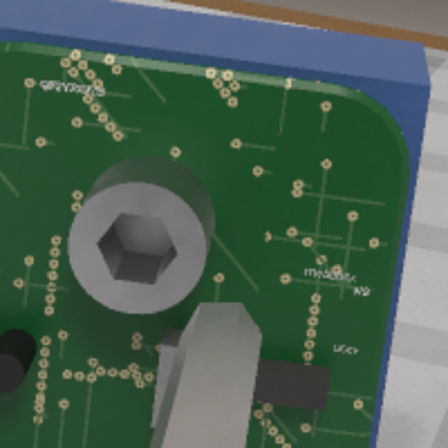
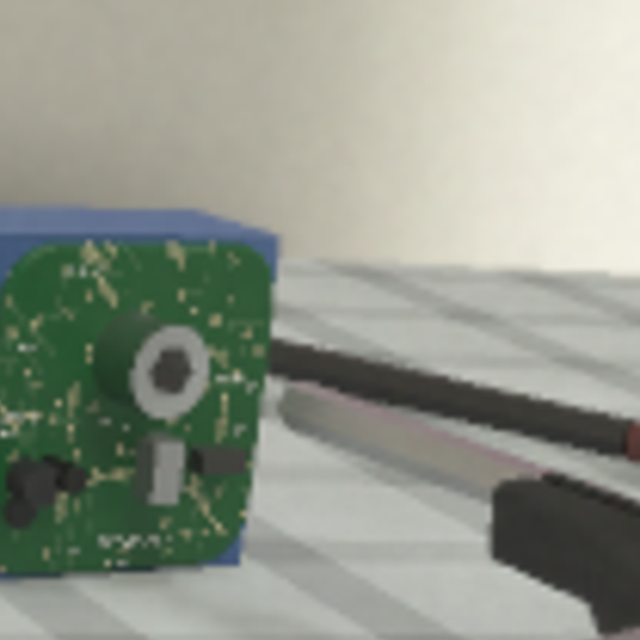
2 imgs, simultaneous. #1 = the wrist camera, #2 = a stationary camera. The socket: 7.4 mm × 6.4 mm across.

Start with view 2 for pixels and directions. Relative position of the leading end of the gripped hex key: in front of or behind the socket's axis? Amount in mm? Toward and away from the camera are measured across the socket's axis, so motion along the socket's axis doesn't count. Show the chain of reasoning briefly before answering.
View 2: tip at (294, 404), socket at (171, 372)
View 1: tip at (222, 333), socket at (137, 248)
Let g be the gap along the axis, d the offset away from view 2's camera, and s the offset downward in view 2
s ≈ -1.7 mm
In view 2 it looks 16.4 mm out along the axis: 0.64 g + 0.77 d = 16.4
In view 1 it looks 9.1 mm across the axis (right is positive): 1.0 d - 0.04 s = 9.1
Solving: g = 14.8 mm, d = 9.0 mm
Answer: 9.0 mm behind
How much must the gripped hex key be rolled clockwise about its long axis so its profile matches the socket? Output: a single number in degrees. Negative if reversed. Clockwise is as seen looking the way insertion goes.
+8
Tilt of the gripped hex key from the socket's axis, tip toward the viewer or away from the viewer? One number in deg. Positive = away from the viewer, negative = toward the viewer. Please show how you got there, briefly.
If it were straight, the gripped hex key would be seen about 42° from end-on
It's seen about 42° from end-on
Its back end leans 42 - 42 = 0°
Answer: 0
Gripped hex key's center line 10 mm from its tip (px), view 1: (211, 382)
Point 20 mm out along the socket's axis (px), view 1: (103, 330)
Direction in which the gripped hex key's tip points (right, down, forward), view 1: [0.00, -0.23, 0.97]
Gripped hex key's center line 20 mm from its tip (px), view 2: (395, 441)
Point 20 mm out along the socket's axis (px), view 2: (265, 407)
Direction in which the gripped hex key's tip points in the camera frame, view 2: [-0.54, -0.21, 0.81]
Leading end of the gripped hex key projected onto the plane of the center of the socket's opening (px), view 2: (224, 378)
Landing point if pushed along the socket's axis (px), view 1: (235, 272)
